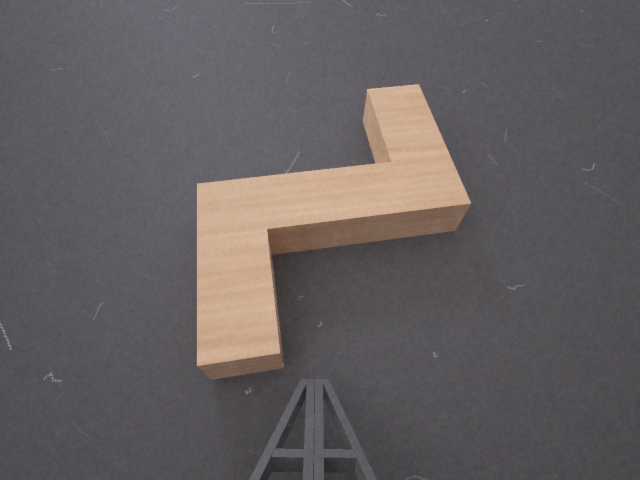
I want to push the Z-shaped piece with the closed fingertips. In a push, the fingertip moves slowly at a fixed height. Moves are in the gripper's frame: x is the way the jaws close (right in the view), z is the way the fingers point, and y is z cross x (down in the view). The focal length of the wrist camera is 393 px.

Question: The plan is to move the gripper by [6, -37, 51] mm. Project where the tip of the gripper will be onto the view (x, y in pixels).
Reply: [331, 206]

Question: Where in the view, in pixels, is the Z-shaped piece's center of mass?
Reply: [331, 208]

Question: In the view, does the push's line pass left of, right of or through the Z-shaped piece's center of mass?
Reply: Through it

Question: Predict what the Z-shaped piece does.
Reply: It slides along with almost no turn.
